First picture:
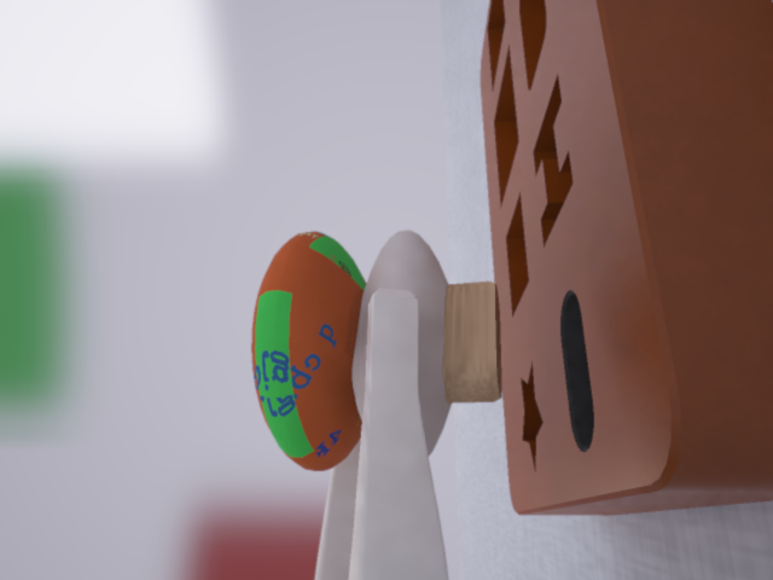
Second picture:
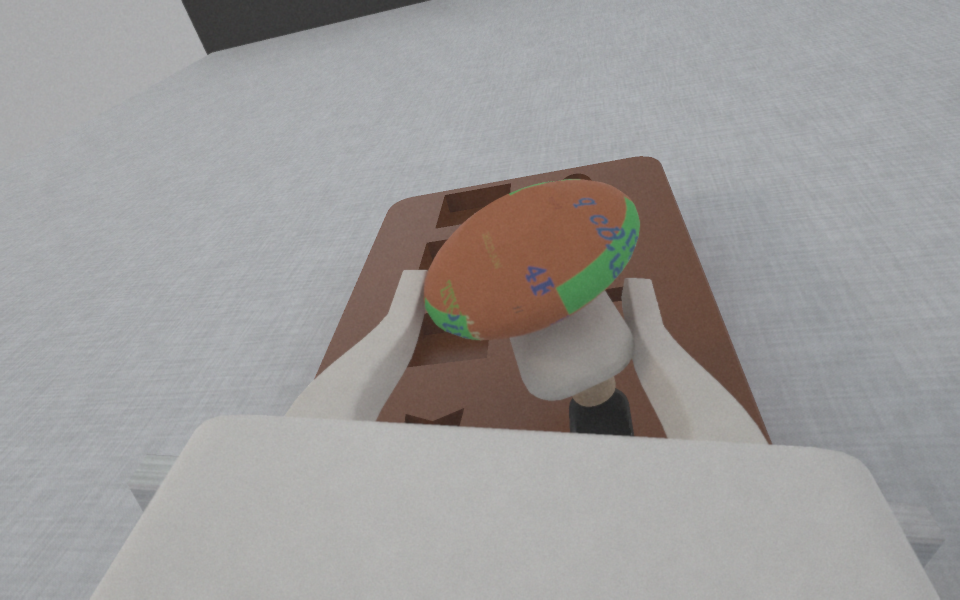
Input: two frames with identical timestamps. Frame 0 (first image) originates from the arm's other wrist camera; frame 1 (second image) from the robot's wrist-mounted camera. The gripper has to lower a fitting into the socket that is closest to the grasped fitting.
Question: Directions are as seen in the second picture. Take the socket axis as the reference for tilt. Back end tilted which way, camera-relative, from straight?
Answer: Away from the camera.
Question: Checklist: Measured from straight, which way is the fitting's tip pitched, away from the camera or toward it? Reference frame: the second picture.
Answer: The tip is pitched 2° toward the camera.
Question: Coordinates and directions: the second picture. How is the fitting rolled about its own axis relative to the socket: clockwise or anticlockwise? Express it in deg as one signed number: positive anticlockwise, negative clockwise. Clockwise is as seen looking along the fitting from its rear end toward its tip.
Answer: 14
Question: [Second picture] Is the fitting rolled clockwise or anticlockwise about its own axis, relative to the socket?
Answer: anticlockwise
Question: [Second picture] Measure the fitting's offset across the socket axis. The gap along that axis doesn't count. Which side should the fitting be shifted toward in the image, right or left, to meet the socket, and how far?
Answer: Right, 1.2 mm
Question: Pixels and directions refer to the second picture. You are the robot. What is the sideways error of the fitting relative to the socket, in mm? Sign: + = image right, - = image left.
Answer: -1.2 mm
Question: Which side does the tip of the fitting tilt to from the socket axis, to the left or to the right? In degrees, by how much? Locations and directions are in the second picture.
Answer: right, 13°
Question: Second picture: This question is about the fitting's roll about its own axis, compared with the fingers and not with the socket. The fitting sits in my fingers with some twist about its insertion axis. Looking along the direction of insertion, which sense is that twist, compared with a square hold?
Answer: Counterclockwise
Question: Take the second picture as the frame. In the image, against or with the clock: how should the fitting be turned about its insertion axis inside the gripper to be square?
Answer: with the clock
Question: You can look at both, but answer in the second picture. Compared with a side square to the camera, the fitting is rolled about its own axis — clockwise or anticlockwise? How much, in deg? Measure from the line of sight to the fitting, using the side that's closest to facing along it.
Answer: clockwise, 1°
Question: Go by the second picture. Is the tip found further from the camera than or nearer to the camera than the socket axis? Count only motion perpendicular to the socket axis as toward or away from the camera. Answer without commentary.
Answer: further
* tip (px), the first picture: [498, 338]
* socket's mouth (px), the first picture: [575, 368]
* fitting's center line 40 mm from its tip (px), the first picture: [305, 349]
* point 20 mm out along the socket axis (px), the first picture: [466, 368]
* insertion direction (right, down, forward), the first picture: [1.00, -0.01, -0.04]
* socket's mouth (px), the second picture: [600, 428]
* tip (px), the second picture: [586, 372]
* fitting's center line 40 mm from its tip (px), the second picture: [518, 239]
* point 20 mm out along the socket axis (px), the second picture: [591, 369]
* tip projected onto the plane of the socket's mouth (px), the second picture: [592, 410]
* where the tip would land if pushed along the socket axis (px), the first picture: [569, 338]
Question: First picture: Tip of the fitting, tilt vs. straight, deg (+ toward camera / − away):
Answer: 13°
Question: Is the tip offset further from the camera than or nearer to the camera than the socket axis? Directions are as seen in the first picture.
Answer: further
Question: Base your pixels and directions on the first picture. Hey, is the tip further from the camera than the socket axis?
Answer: yes
